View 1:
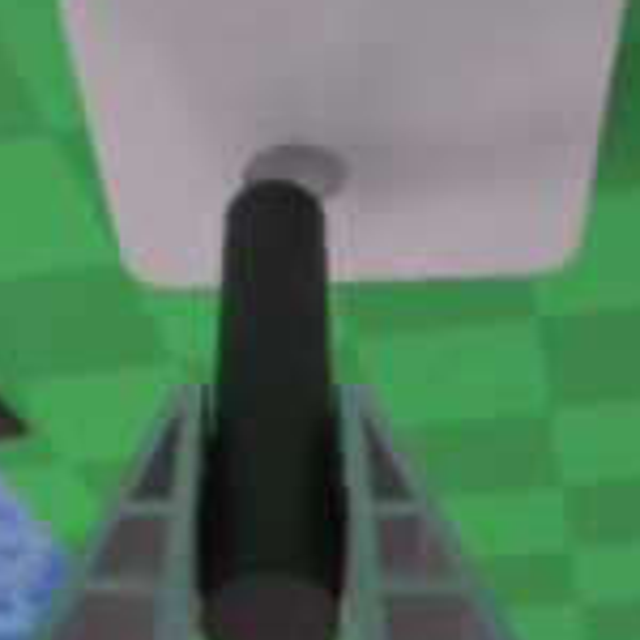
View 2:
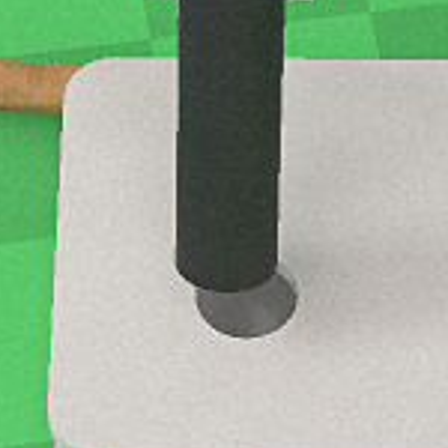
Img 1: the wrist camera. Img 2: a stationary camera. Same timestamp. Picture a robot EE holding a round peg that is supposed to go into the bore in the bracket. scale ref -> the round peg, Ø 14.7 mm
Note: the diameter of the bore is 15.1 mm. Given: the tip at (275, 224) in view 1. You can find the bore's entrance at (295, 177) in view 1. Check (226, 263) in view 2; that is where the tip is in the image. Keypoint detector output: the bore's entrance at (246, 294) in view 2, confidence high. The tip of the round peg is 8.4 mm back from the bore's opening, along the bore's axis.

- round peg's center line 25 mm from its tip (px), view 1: (273, 325)
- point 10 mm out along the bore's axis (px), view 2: (246, 256)
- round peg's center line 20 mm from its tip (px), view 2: (228, 146)
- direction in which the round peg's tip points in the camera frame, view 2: [-0.04, 0.87, 0.50]
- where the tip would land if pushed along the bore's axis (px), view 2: (226, 295)
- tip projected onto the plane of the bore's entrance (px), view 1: (274, 178)
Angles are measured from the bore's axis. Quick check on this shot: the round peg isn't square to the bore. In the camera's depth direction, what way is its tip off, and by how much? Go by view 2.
Toward the camera, 21.5°
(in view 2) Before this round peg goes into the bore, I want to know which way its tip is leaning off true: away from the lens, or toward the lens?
Toward the lens
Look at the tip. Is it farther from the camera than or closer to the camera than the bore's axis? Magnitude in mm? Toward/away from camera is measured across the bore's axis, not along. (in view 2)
0 mm
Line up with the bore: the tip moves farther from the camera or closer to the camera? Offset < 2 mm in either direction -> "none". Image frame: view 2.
none
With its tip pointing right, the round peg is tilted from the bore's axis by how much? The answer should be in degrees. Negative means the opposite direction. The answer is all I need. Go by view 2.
-1.1
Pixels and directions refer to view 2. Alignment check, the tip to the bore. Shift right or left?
right
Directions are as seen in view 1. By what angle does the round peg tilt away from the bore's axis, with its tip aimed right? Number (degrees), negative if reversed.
0.2
